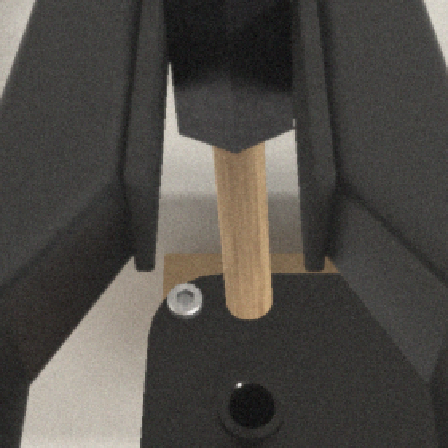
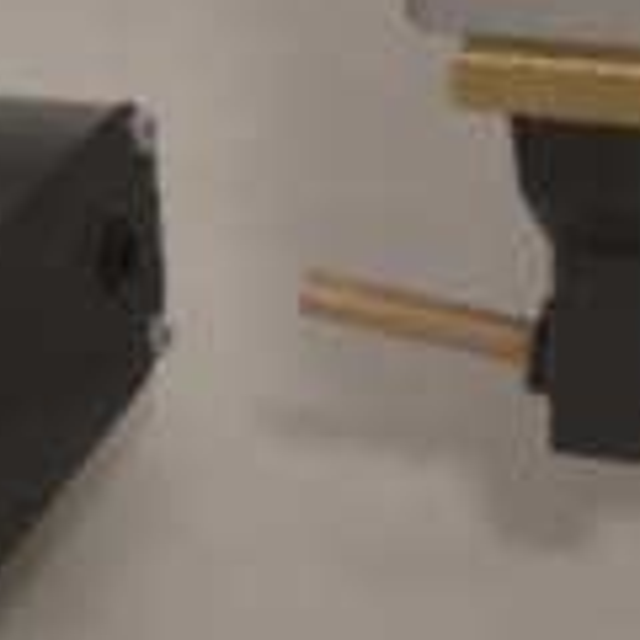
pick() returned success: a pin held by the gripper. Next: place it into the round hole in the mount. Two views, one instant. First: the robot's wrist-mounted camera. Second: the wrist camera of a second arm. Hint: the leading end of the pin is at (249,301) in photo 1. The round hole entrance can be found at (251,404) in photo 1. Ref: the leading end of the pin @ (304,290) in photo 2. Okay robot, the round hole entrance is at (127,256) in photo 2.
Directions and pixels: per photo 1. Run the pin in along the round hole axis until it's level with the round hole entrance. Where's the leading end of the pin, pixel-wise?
(247,385)
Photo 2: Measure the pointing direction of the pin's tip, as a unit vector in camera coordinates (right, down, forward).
[-0.92, -0.20, 0.34]
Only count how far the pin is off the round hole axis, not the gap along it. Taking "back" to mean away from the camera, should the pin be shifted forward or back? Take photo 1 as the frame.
forward
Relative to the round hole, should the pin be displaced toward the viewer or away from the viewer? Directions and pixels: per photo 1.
Toward the viewer
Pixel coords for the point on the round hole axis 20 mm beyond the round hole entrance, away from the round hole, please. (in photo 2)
(276,270)
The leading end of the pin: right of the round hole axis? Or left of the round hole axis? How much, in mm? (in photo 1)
left, 1 mm
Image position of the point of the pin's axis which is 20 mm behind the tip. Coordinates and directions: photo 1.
(240,182)
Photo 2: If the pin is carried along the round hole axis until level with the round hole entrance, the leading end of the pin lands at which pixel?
(131,273)
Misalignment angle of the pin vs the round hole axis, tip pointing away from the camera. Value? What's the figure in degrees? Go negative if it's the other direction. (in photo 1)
-10
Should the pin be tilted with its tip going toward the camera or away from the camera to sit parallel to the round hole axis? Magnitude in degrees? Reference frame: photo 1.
away, 10°
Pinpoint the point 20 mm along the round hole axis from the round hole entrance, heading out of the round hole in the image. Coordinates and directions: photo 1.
(253,334)
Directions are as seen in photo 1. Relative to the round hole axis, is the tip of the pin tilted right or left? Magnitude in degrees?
right, 4°
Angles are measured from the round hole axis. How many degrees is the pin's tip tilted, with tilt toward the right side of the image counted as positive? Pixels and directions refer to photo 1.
4°
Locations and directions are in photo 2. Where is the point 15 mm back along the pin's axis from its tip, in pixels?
(421,317)
